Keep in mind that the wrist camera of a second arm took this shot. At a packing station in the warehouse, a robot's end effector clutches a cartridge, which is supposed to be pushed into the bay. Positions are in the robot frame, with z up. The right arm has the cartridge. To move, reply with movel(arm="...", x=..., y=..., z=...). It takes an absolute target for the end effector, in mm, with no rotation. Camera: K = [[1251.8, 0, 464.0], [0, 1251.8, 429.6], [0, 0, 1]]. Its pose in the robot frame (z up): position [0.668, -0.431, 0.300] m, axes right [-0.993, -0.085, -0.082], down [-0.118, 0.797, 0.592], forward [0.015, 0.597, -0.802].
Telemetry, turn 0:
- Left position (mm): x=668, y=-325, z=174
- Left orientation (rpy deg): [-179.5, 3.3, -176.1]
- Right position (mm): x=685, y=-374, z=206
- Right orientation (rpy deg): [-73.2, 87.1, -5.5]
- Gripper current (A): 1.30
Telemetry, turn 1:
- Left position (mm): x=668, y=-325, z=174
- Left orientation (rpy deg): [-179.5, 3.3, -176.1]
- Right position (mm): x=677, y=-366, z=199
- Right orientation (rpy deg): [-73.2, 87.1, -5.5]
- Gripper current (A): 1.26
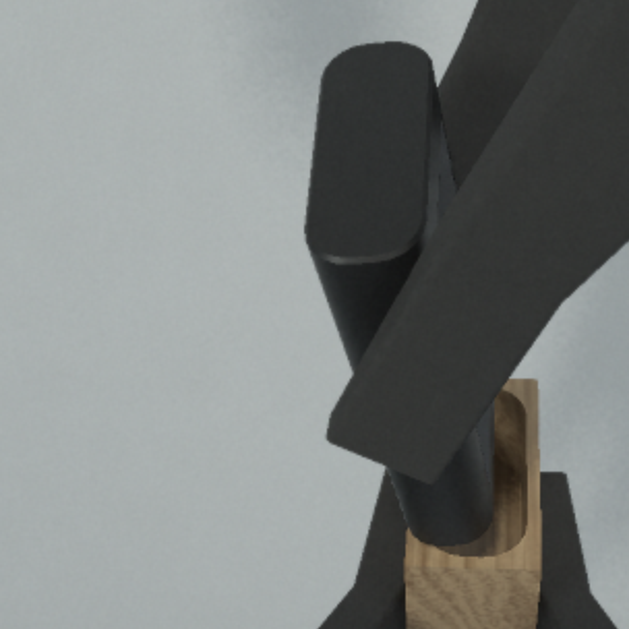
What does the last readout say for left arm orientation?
[-179.5, 3.3, -176.1]
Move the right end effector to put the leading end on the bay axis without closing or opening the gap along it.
movel(arm="right", x=674, y=-367, z=197)
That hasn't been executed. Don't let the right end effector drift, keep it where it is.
movel(arm="right", x=677, y=-366, z=199)
